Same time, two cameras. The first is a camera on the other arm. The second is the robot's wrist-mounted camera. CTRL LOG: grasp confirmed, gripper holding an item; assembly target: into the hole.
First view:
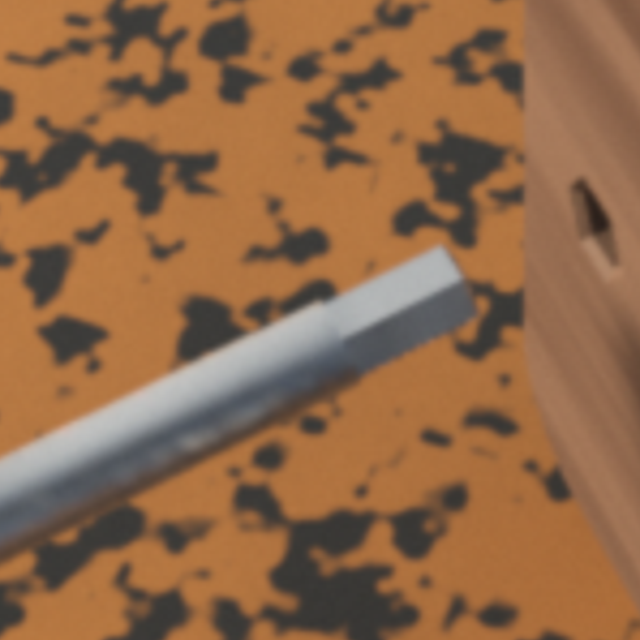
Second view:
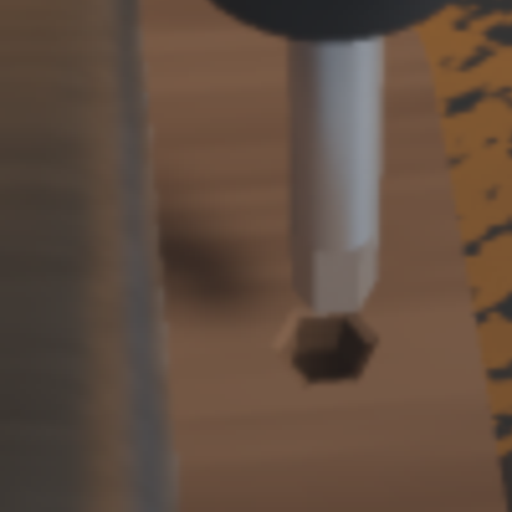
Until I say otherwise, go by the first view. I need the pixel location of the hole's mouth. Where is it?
[594, 230]
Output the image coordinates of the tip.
[461, 281]
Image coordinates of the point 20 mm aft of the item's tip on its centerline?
[213, 405]
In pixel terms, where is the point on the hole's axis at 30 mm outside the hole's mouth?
[214, 371]
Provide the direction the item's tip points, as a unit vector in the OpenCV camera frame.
[0.87, -0.45, 0.21]
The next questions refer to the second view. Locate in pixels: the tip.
[333, 286]
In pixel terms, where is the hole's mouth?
[325, 344]
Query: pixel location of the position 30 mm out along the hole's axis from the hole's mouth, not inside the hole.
[352, 176]
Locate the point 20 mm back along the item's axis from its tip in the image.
[334, 144]
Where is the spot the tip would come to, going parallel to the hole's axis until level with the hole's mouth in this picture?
[324, 342]
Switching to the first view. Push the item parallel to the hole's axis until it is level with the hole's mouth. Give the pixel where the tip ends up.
[595, 232]
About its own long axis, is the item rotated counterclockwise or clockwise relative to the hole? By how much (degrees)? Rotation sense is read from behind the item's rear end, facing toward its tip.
Clockwise, 1.6 degrees
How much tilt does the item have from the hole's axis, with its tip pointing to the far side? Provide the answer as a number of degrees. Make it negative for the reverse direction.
-3.9
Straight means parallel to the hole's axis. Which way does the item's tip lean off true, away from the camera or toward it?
Toward
